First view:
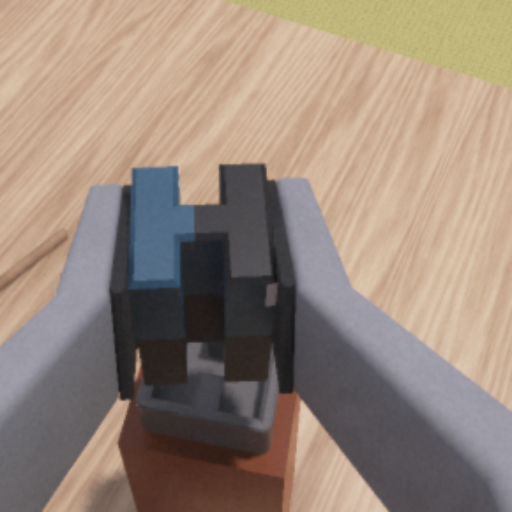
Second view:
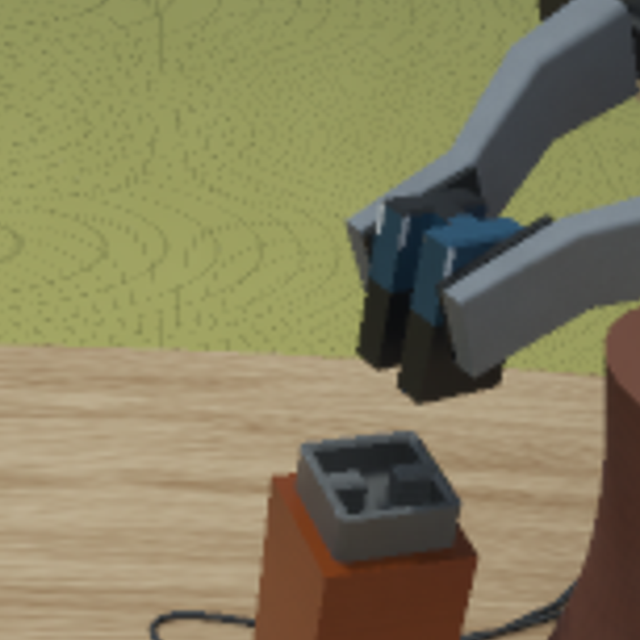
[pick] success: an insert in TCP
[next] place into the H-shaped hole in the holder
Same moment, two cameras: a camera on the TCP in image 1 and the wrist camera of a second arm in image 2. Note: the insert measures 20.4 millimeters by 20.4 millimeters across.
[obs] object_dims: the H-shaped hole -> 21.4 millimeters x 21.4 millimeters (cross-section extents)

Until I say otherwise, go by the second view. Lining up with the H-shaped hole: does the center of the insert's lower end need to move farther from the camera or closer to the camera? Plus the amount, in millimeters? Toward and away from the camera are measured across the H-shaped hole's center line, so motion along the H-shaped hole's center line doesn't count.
3.5 mm closer
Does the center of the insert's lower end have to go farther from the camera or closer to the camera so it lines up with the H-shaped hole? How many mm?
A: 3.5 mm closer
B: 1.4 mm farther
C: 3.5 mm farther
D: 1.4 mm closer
A
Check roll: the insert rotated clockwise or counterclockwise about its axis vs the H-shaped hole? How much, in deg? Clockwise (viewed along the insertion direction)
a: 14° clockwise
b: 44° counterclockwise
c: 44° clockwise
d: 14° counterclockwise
d
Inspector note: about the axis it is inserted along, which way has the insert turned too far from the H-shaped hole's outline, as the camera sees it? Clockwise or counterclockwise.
counterclockwise
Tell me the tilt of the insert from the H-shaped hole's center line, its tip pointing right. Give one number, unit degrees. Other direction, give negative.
-2
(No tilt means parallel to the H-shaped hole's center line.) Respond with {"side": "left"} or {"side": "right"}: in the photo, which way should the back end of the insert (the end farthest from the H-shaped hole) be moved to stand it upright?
{"side": "left"}
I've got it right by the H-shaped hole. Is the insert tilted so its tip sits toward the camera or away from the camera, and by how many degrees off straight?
Tip toward the camera, 3°
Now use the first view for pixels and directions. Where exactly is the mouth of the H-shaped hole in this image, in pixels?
(215, 355)
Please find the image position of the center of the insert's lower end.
(204, 327)
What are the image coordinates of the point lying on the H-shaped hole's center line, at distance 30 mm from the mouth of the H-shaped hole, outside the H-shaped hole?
(209, 272)
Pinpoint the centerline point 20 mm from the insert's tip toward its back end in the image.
(202, 270)
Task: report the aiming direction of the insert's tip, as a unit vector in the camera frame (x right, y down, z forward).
[0.01, 0.67, 0.75]
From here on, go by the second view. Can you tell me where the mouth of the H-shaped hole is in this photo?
(380, 472)
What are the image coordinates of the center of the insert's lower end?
(427, 372)
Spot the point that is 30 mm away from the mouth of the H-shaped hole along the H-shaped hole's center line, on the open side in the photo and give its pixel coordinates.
(399, 348)
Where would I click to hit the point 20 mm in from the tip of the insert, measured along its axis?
(444, 282)
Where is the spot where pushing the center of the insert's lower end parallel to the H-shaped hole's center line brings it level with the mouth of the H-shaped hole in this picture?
(410, 467)
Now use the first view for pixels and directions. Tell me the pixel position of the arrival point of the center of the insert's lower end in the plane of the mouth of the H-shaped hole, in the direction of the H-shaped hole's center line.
(209, 387)
